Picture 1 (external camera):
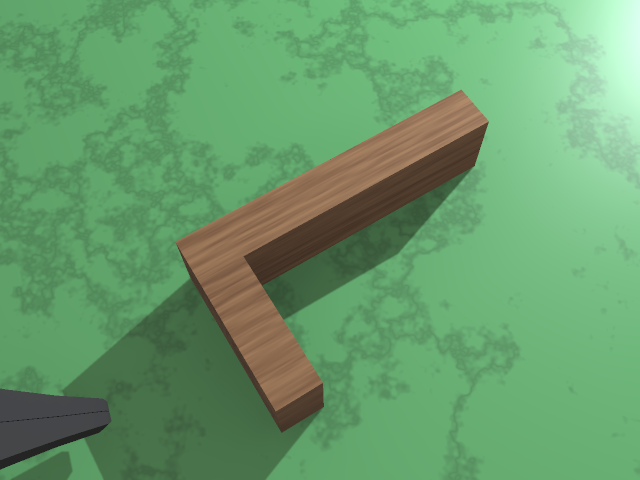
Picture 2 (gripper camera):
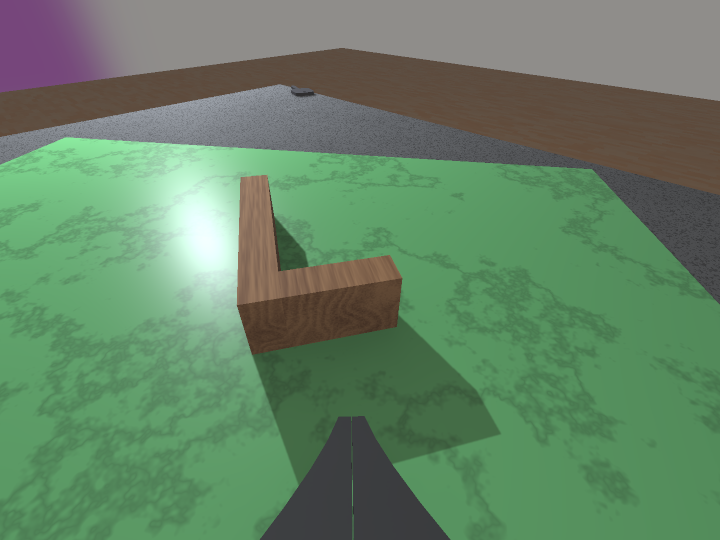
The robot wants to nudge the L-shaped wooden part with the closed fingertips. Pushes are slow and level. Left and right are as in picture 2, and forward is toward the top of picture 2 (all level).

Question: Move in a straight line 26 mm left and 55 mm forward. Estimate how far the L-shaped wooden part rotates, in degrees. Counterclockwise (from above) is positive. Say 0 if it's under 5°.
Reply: 0
